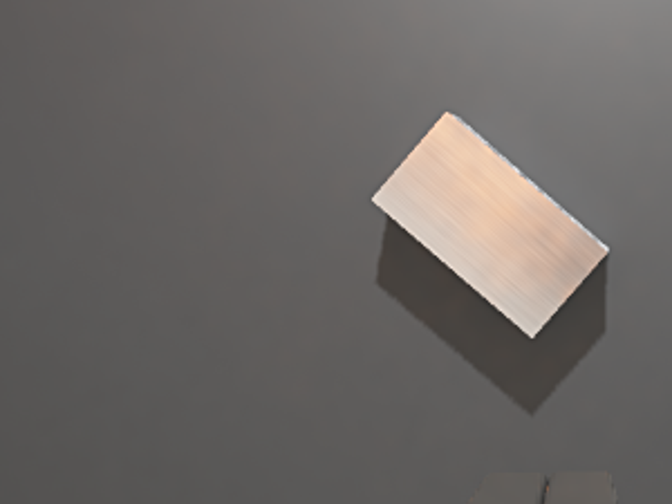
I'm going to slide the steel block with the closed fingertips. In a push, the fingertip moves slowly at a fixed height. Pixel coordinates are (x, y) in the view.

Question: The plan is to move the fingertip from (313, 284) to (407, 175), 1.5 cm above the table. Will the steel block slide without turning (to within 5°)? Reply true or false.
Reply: false
